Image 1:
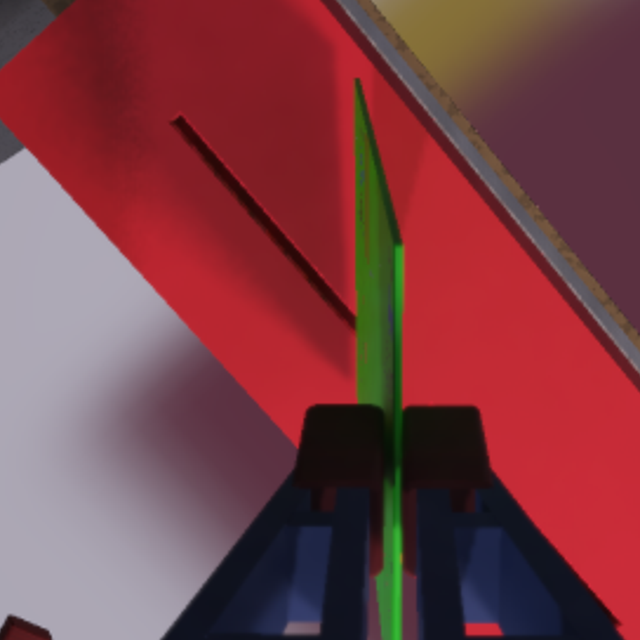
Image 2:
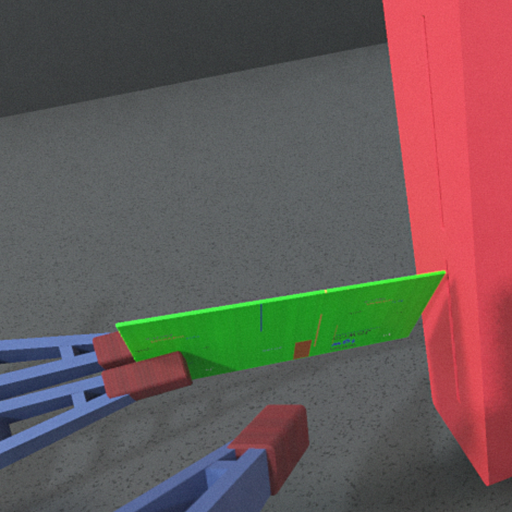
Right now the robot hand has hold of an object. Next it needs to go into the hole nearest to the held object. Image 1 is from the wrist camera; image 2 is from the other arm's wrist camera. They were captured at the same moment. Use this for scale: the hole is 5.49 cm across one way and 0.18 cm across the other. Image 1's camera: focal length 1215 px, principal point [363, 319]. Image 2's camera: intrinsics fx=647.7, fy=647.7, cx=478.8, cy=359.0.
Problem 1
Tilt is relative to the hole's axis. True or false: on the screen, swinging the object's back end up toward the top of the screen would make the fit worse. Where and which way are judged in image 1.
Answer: False
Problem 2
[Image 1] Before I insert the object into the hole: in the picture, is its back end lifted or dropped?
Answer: Dropped
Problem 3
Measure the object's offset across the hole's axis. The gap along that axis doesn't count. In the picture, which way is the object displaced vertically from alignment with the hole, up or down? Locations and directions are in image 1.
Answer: Up
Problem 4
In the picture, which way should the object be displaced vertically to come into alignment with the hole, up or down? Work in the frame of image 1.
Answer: Down
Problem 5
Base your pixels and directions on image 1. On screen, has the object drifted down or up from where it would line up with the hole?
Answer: Up
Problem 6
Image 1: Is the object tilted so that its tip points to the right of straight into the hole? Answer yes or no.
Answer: no
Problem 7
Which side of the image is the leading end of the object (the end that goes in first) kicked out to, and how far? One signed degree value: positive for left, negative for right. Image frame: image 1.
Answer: 4.1°
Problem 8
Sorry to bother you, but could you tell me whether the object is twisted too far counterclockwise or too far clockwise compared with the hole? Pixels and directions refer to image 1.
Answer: Clockwise
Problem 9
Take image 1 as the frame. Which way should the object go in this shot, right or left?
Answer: It should go left.
